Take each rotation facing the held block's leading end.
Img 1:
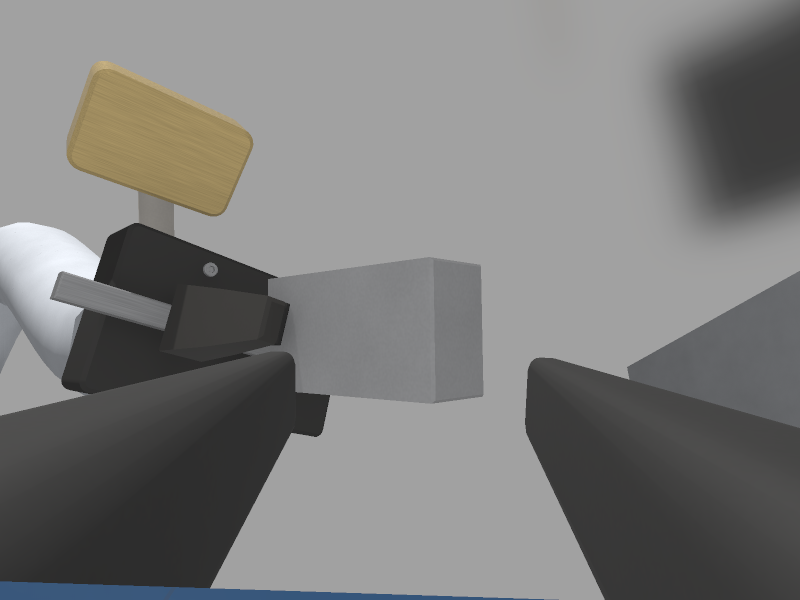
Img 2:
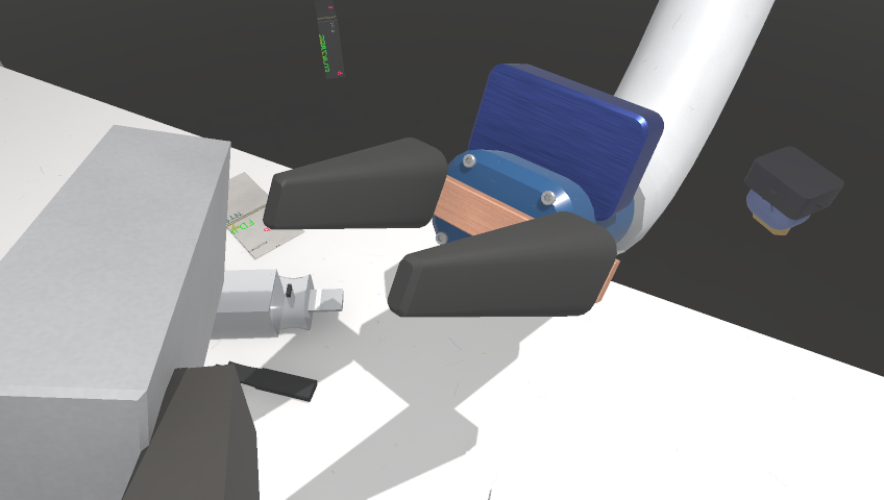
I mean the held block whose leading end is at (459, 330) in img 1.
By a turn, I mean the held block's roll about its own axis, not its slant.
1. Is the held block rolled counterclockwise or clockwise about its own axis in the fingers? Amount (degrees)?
Counterclockwise, 16 deg
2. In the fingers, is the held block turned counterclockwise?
Yes
